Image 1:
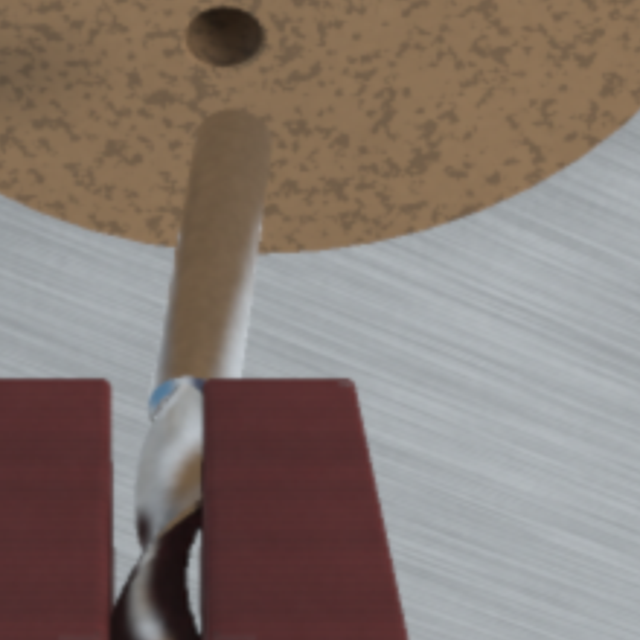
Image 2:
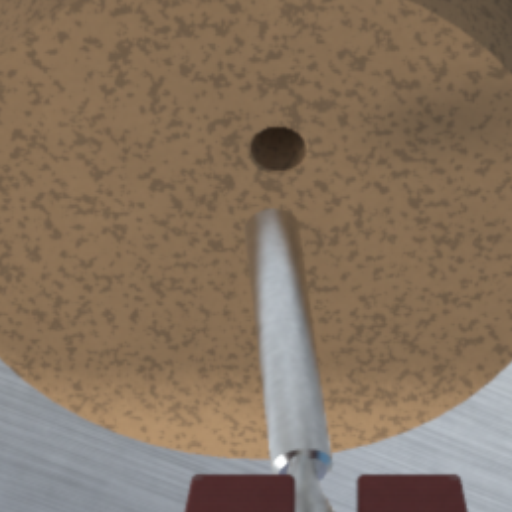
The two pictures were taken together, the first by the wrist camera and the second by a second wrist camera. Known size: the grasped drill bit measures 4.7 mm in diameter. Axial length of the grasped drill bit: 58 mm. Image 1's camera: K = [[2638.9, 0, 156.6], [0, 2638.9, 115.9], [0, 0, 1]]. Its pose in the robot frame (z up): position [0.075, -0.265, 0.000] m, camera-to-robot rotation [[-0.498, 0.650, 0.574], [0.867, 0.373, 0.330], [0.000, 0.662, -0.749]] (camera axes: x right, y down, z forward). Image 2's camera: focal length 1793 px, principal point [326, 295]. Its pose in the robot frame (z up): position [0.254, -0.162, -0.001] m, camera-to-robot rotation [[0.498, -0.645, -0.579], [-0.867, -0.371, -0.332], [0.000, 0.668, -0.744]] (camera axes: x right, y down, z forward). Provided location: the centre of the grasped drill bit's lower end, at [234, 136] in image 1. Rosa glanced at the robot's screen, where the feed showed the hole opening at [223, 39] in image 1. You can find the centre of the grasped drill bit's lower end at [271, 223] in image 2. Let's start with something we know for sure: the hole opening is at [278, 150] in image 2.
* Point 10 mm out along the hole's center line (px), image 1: [227, 143]
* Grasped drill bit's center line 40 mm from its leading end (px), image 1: [161, 601]
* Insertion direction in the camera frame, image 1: [0.00, -0.66, 0.75]
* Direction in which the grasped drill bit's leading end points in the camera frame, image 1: [0.11, -0.56, 0.82]
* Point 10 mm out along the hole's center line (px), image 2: [276, 221]
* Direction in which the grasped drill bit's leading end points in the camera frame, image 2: [-0.11, -0.75, 0.65]
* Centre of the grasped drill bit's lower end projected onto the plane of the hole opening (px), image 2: [273, 154]
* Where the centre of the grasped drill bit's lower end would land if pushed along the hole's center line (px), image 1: [231, 34]
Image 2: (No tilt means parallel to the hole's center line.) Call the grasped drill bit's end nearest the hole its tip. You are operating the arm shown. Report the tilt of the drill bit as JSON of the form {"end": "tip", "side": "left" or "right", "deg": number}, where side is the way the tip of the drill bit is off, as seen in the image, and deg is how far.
{"end": "tip", "side": "left", "deg": 6.8}
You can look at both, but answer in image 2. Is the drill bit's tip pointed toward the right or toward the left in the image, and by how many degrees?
Toward the left, 6.8°
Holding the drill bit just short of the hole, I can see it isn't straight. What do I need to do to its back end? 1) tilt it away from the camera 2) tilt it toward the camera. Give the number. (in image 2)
2
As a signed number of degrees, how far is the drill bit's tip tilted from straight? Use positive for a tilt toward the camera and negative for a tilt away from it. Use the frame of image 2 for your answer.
+6.8°
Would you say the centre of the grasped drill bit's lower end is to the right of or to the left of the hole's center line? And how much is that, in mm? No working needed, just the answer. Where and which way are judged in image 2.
Left, 0.5 mm
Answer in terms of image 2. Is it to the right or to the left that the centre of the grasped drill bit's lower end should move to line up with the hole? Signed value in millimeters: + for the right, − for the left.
+0.5
